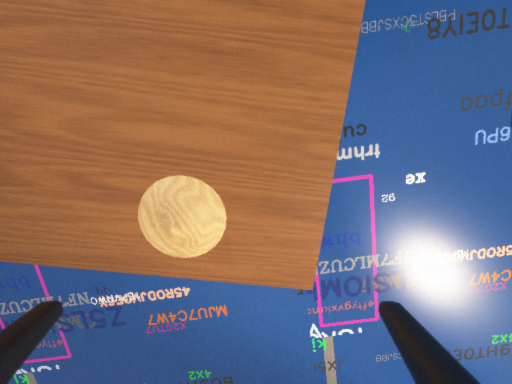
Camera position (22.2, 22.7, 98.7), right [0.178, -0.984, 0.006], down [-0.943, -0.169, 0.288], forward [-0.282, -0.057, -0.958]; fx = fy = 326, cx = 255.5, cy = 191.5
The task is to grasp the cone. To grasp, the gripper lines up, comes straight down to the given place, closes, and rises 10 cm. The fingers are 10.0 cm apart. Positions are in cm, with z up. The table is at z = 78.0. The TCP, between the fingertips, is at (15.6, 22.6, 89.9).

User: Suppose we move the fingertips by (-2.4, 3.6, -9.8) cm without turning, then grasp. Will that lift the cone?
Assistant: No.

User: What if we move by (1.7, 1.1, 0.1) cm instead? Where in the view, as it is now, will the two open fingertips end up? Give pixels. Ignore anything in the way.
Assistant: (22, 255) and (359, 256)

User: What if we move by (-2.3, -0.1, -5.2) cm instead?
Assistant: (122, 280) and (327, 281)

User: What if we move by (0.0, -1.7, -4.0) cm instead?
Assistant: (154, 256) and (383, 256)

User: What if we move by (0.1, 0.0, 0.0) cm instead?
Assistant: (62, 304) and (379, 305)

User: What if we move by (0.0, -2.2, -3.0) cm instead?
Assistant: (159, 269) and (404, 270)

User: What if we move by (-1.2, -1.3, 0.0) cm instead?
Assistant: (103, 343) and (407, 343)
